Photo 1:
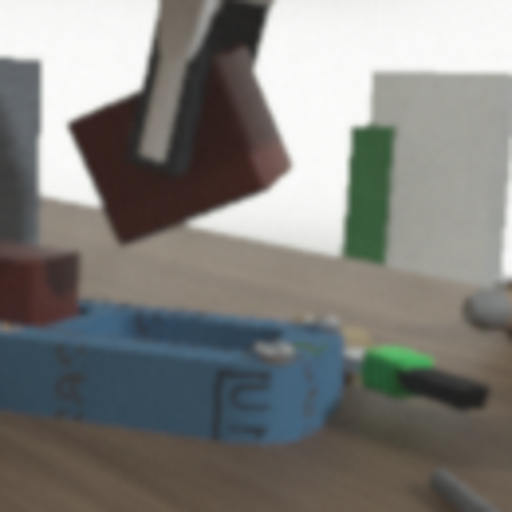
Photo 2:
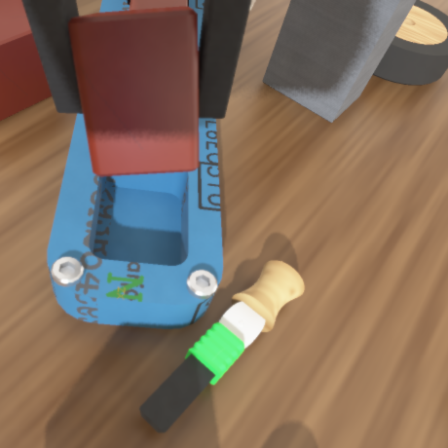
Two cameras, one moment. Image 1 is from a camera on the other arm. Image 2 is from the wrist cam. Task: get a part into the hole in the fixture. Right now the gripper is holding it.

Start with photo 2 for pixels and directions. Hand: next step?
Tilt the part's back end 12 degrees to the right and 24 degrees nearer to the camera, pivoting on its bottom. Move the part 4.5 mm further from the camera. Then push it straight in.

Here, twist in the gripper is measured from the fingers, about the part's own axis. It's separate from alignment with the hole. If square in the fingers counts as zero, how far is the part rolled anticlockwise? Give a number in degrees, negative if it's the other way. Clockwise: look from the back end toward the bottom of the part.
0

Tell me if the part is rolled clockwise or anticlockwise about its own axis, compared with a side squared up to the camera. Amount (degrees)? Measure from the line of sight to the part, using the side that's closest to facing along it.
clockwise, 4 degrees
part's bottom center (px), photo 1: (208, 207)
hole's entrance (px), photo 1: (179, 330)
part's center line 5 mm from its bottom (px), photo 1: (197, 180)
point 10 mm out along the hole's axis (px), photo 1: (181, 274)
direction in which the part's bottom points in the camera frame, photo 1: [0.39, 0.90, 0.21]
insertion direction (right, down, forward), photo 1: [-0.05, 0.99, 0.16]
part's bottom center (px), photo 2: (149, 149)
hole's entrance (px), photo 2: (142, 206)
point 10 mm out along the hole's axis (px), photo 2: (145, 177)
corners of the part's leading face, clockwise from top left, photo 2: (113, 133), (189, 128), (196, 171), (95, 176)
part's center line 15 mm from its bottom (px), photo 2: (142, 65)
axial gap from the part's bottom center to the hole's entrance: 21.9 mm
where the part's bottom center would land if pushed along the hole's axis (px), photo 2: (140, 220)
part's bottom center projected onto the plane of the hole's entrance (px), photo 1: (202, 333)

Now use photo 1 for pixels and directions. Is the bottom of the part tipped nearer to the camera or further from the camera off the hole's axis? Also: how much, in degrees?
further, 3 degrees

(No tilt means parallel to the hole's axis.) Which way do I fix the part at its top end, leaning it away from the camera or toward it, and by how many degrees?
Away from the camera, 3°
